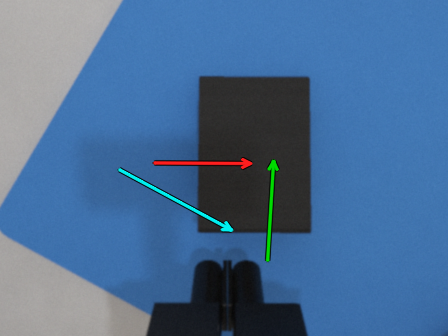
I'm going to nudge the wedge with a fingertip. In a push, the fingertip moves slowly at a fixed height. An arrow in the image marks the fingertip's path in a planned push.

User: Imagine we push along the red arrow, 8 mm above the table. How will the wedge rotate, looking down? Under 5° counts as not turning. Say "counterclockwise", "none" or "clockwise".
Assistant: none

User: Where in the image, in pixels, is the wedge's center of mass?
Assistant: [252, 165]

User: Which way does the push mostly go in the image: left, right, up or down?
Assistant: right
